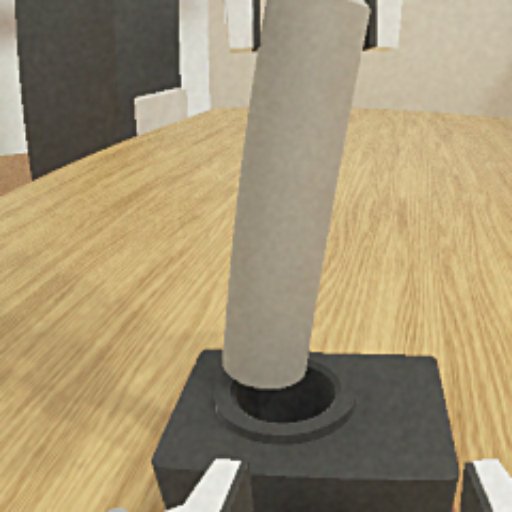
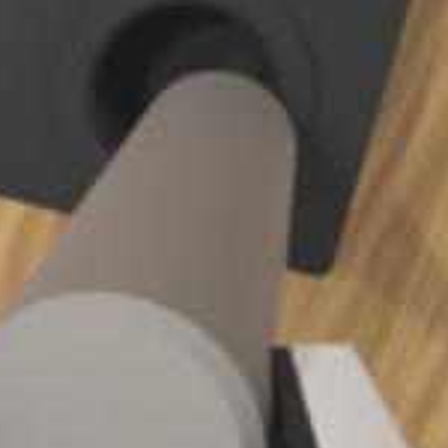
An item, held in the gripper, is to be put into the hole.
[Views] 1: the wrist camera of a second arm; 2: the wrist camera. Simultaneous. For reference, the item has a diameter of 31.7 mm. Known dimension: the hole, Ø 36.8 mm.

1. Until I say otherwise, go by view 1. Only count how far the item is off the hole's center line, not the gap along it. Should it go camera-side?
Yes.
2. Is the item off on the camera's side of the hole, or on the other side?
the other side
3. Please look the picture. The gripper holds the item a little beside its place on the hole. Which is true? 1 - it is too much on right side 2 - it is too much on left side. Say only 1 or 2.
2
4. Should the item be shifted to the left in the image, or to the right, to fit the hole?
It should be shifted to the right.
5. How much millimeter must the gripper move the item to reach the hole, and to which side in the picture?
7.6 mm to the right
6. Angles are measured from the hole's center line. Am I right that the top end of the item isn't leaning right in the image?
No
